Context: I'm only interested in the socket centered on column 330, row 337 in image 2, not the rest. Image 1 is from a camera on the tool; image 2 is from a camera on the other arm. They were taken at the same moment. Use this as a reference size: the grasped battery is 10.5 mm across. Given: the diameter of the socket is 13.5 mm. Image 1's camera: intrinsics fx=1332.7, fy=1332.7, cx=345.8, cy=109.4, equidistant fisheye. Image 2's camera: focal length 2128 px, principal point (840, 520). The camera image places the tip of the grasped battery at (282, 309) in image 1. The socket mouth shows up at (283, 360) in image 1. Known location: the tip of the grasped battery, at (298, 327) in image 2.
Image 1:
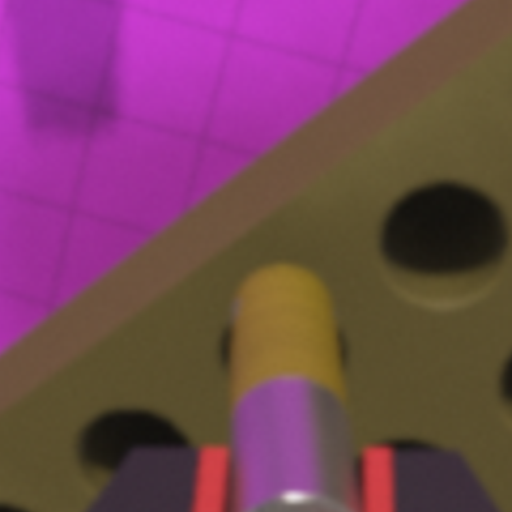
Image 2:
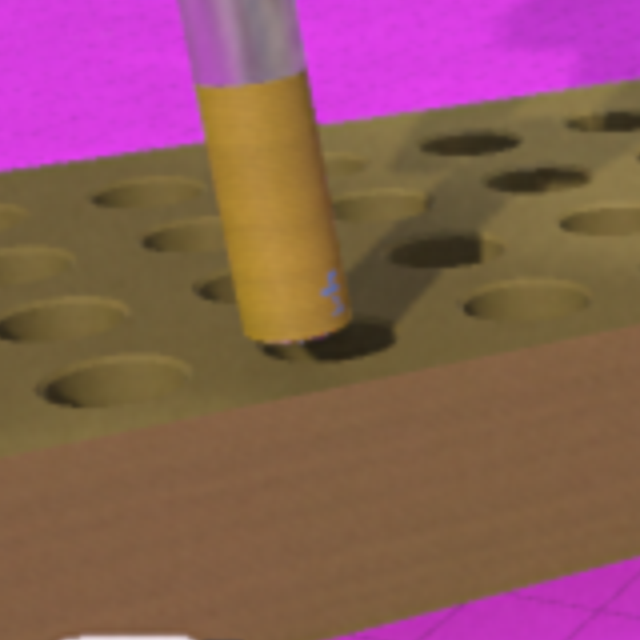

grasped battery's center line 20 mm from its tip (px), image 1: (288, 402)
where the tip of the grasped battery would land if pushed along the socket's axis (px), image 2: (303, 364)
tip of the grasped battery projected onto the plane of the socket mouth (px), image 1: (284, 294)
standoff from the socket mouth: 3.9 mm
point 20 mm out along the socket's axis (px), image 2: (308, 145)
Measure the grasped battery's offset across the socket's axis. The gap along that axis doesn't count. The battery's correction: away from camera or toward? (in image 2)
Away from the camera.
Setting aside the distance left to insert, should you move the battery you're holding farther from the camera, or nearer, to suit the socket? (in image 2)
Farther
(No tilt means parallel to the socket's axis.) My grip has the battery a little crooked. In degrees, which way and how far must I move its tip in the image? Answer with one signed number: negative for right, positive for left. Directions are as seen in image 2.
4°
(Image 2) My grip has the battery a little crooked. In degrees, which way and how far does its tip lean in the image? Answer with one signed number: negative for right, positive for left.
-4°
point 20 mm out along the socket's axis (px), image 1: (274, 453)
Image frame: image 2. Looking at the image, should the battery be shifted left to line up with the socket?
No
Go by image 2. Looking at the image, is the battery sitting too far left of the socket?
Yes
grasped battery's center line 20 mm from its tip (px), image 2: (260, 126)
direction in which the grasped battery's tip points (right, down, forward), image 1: [-0.07, -0.28, 0.96]
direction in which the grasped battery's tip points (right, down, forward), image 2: [0.08, 0.91, 0.41]
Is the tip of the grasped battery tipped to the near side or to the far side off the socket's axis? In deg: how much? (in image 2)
1° to the near side
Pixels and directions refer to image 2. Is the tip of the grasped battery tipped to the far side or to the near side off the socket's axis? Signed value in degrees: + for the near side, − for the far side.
1
